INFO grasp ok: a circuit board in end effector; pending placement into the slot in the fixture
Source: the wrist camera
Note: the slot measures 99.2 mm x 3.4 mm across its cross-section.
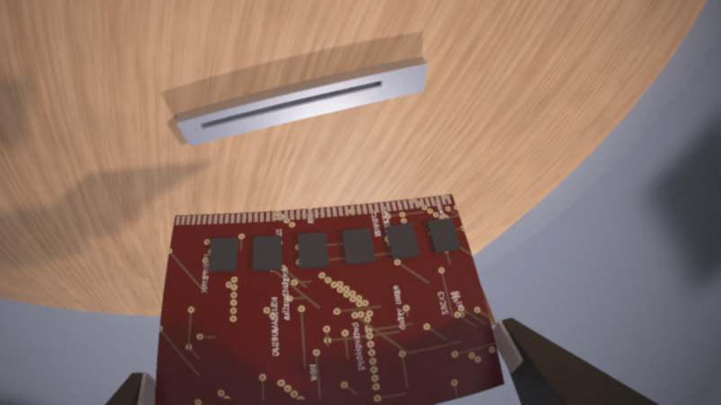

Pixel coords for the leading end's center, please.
(313, 208)

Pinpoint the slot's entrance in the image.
(290, 104)

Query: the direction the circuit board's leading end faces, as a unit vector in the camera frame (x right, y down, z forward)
[-0.07, -0.74, 0.66]

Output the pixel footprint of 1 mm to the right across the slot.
1.9

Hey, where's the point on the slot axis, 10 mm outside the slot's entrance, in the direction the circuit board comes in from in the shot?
(293, 117)

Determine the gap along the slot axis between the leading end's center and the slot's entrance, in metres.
0.0746 m

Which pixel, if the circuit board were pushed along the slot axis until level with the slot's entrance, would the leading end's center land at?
(283, 74)

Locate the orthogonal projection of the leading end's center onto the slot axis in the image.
(319, 233)

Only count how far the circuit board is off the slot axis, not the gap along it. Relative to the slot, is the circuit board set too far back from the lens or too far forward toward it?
Too far forward toward the lens, 20.4 mm.

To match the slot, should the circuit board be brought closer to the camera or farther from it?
Farther

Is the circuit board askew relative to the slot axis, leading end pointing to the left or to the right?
Right

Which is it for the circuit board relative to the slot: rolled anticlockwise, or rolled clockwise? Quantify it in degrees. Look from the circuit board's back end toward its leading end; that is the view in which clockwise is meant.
Clockwise, 5 deg

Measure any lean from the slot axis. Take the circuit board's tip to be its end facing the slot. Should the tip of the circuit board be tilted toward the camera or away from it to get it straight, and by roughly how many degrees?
Toward the camera, 2°

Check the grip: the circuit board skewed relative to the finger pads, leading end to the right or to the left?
Right

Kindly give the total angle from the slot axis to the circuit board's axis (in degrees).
8 deg
